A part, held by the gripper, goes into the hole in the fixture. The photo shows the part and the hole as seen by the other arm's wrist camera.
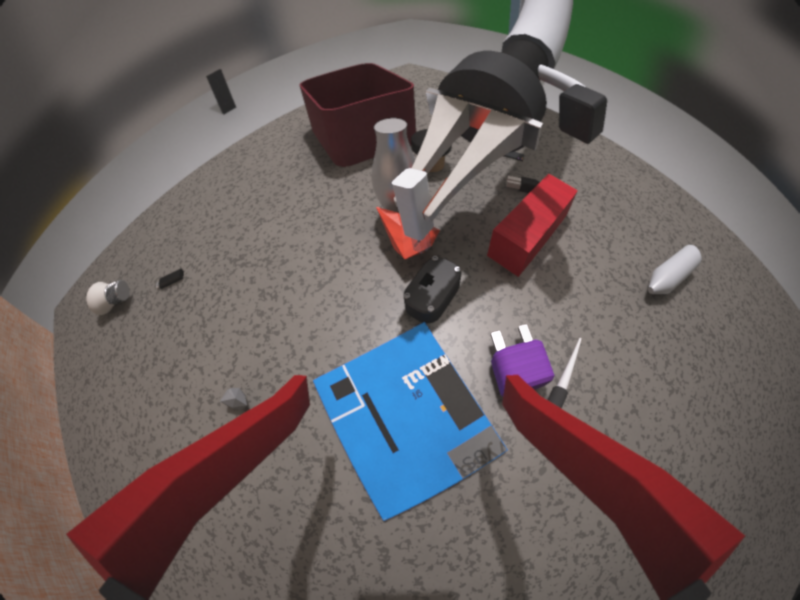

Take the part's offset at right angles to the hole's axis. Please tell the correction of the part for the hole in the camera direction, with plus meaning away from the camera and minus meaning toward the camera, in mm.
-2.1 mm
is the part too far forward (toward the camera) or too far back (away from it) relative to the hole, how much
too far back, 2.1 mm
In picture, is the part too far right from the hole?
No
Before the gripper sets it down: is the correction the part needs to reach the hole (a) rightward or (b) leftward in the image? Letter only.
a
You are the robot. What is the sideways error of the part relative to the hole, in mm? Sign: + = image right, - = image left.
-2.8 mm
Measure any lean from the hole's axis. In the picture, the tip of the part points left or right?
right
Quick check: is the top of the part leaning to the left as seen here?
Yes.
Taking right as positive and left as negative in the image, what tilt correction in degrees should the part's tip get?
-6°
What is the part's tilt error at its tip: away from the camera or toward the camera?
The tip is off by 4° toward the camera.
